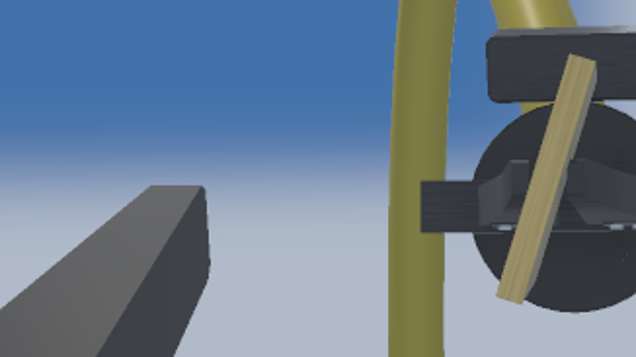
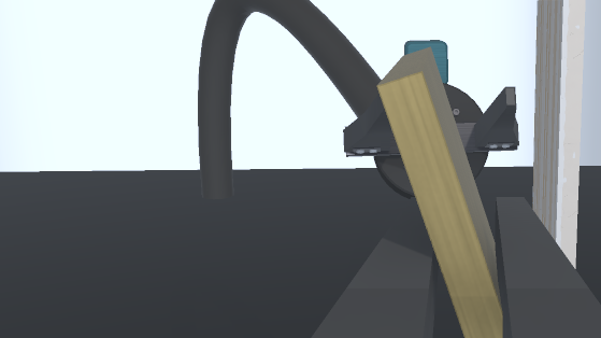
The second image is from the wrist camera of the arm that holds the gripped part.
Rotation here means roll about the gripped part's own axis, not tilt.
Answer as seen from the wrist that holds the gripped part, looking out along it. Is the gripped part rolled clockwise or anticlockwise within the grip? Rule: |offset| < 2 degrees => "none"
Anticlockwise
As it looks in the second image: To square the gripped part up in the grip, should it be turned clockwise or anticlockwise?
Clockwise
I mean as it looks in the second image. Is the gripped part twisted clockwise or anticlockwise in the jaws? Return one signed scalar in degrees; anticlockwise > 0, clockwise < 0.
18
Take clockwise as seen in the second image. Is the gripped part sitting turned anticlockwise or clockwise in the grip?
Anticlockwise
